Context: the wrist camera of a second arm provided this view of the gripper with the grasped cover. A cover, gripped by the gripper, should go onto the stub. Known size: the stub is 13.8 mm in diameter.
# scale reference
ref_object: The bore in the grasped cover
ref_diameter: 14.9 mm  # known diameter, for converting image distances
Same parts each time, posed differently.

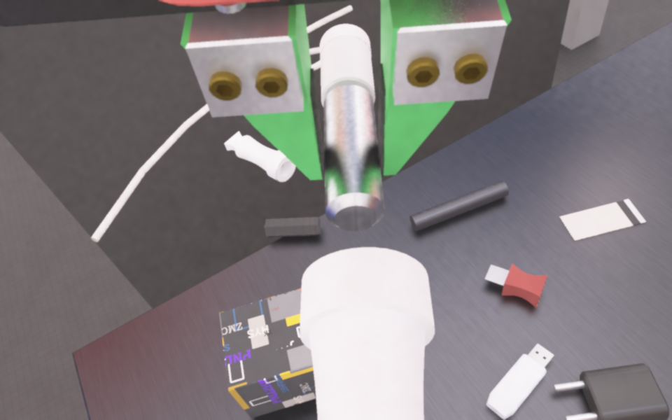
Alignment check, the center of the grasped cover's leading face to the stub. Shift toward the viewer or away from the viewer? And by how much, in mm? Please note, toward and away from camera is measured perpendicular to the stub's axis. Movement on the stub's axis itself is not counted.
Away, 2 mm

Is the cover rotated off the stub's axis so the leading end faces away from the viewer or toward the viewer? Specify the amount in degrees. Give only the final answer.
Away, 0.1°

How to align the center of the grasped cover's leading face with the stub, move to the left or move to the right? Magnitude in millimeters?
Left, 1 mm

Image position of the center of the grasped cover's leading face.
(364, 281)

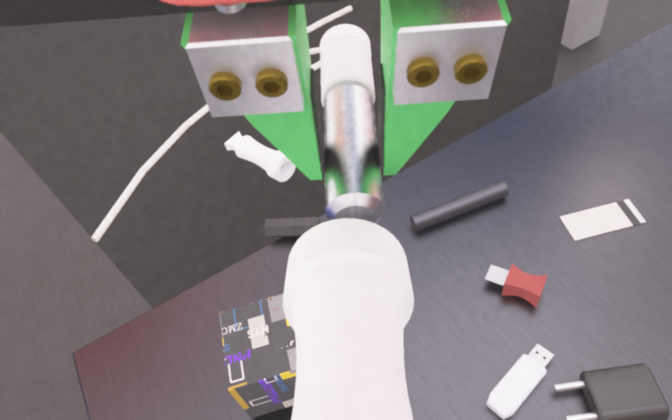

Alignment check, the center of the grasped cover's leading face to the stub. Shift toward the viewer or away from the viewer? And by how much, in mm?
Toward, 1 mm

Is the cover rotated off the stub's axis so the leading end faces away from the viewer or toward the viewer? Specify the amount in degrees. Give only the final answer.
Away, 21.4°

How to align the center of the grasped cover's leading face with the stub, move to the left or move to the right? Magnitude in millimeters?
Right, 2 mm

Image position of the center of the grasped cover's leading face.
(347, 268)

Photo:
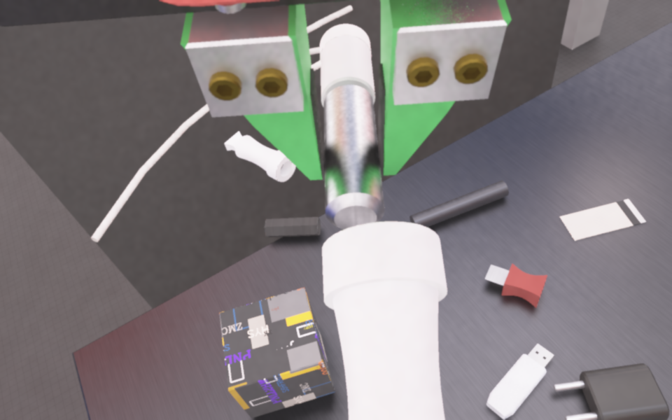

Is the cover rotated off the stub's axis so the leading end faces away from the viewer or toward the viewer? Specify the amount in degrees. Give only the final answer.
Toward, 11.8°

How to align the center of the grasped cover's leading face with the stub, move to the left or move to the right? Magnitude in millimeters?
Left, 5 mm

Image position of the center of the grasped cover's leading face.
(380, 246)

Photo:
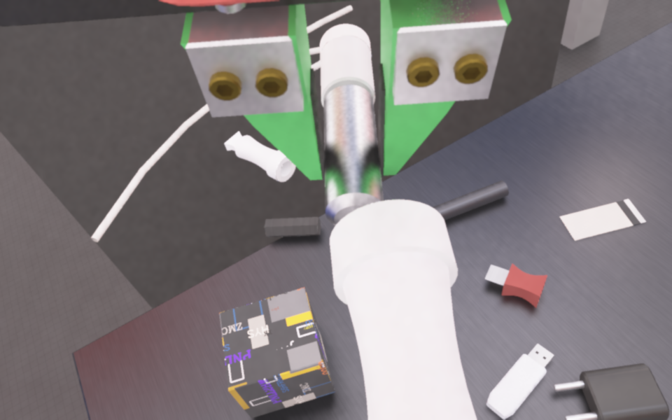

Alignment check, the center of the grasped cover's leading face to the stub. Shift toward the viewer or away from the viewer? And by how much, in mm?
0 mm

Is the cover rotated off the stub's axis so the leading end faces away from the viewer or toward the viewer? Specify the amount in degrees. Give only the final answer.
Away, 0.3°

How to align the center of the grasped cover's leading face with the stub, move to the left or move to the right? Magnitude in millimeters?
Left, 7 mm

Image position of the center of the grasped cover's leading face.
(387, 236)

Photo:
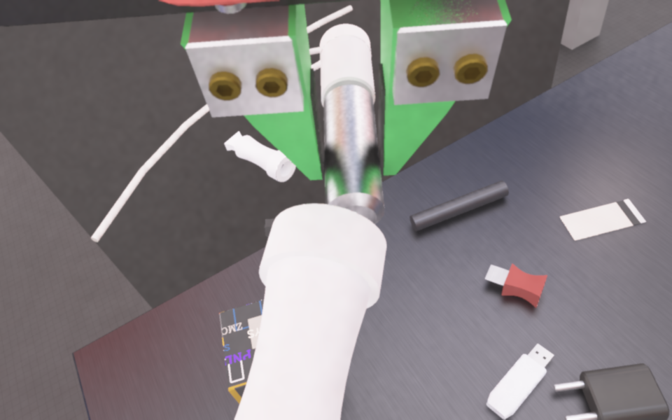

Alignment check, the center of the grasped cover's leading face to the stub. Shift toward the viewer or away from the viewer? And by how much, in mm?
0 mm

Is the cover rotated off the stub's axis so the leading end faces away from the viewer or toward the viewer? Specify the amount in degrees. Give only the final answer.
Toward, 1.7°

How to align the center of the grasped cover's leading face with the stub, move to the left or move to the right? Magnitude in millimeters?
Right, 6 mm

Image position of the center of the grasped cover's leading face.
(329, 238)

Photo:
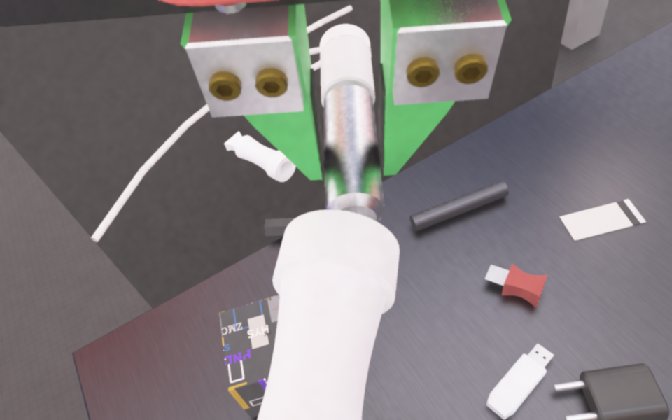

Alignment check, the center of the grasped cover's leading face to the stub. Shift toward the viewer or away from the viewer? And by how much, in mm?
0 mm

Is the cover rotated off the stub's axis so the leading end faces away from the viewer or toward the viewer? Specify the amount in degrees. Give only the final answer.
Toward, 0.2°

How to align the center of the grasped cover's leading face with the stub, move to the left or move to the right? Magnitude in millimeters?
Right, 3 mm

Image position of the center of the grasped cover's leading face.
(341, 245)

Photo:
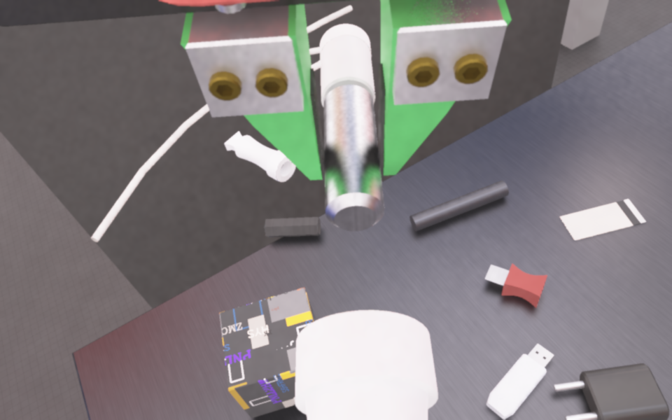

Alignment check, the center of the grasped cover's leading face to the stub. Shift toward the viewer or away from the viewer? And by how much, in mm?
0 mm

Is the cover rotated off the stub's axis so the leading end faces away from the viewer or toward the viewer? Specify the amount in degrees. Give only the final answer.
0.0°

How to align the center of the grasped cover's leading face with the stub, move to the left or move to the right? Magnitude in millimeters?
0 mm

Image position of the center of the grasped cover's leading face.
(362, 340)

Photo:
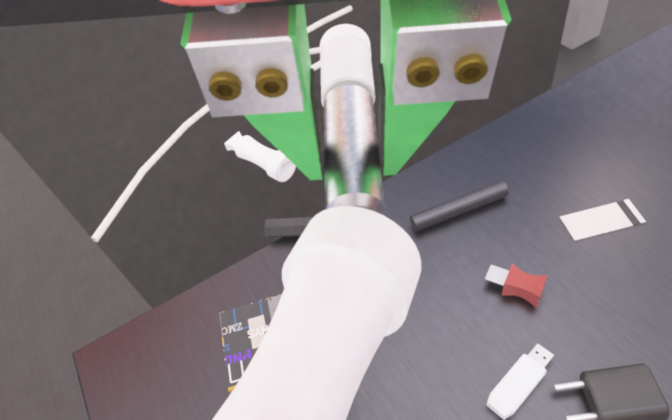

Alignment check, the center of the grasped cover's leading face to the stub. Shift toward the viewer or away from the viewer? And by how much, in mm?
Away, 3 mm

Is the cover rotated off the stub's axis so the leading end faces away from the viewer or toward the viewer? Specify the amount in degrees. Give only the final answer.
Away, 13.5°

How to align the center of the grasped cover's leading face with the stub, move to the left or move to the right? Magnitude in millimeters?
Left, 1 mm

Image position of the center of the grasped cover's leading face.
(361, 254)
